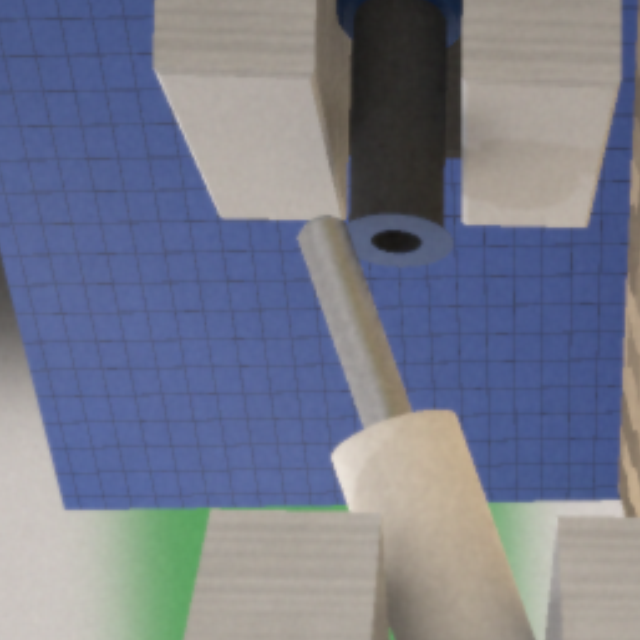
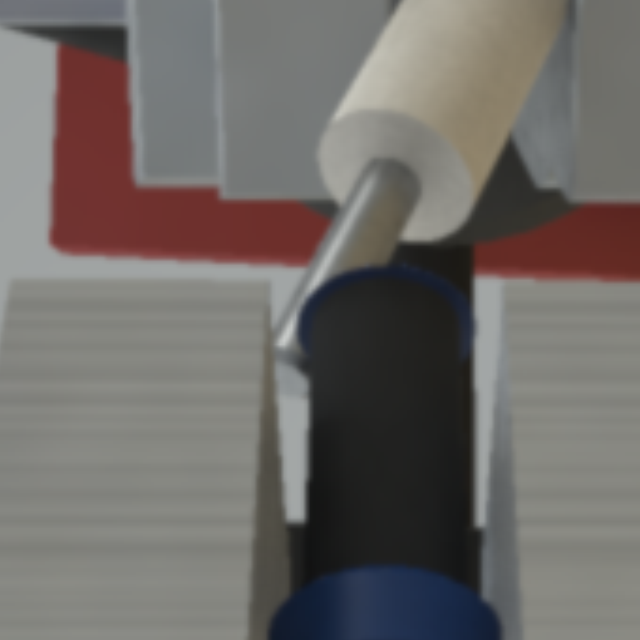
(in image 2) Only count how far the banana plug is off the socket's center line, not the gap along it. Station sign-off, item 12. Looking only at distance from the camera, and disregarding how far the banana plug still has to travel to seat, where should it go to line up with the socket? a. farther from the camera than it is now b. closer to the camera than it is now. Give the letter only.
b

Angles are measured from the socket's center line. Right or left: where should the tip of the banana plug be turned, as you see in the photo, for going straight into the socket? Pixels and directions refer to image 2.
right

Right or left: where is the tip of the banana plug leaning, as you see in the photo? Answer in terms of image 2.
left

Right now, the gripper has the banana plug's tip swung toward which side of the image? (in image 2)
Left

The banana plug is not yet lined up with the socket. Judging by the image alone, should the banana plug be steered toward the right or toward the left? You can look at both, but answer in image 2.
Toward the right

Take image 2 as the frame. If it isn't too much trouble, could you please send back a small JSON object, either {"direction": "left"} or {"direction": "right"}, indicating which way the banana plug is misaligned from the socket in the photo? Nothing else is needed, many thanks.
{"direction": "left"}

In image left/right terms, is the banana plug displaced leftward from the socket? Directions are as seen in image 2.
Yes
